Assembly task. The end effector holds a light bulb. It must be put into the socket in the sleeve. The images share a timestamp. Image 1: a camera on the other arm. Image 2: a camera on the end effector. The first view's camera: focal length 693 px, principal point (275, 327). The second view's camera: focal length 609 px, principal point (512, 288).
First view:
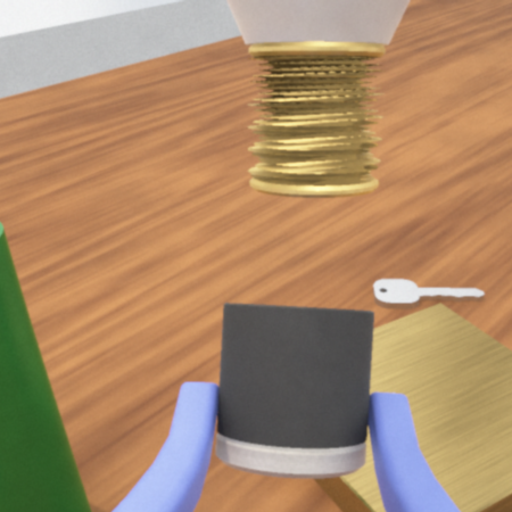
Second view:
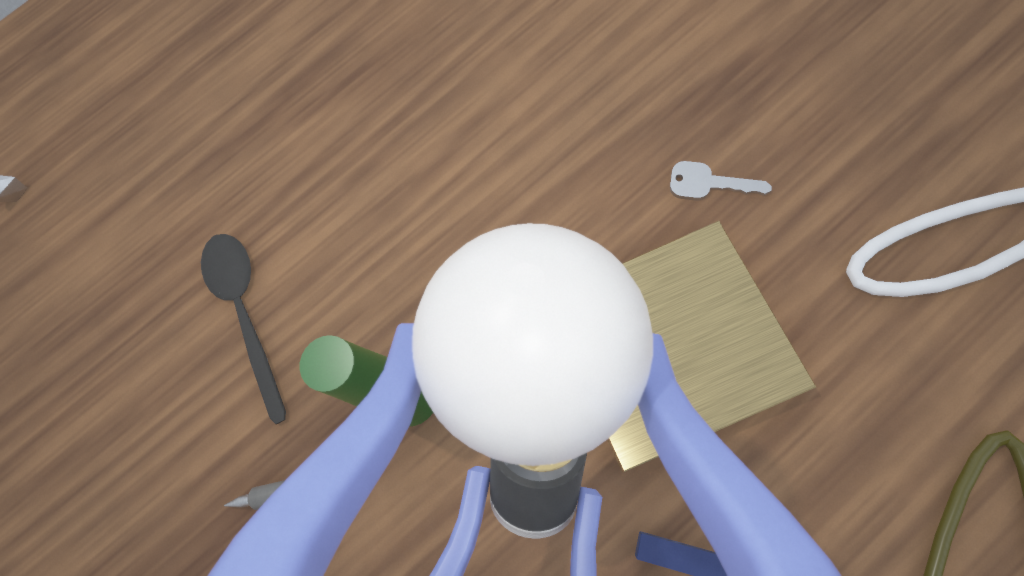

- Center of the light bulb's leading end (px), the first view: (313, 188)
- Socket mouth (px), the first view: (298, 307)
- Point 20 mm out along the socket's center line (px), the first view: (304, 212)
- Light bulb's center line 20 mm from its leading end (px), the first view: (316, 79)
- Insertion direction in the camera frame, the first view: [-0.06, 1.00, 0.02]
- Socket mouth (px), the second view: (539, 444)
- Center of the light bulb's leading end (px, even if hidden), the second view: (541, 429)
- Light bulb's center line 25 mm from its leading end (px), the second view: (538, 397)
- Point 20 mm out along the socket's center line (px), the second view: (543, 406)
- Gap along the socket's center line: 23.3 mm
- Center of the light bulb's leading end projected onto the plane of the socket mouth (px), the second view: (536, 474)
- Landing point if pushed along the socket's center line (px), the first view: (306, 307)
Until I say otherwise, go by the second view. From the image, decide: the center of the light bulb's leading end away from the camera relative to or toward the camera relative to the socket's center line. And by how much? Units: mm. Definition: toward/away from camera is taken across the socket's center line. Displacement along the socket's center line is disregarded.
11.1 mm toward
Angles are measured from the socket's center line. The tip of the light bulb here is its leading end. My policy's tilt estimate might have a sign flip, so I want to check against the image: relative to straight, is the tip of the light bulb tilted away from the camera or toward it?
The tip is tilted away from the camera.
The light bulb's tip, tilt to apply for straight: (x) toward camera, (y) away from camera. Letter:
x
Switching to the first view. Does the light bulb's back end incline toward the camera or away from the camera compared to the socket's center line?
Toward
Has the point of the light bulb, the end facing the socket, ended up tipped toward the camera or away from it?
Away from it
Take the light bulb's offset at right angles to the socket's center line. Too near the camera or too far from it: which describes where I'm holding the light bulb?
Too near the camera.
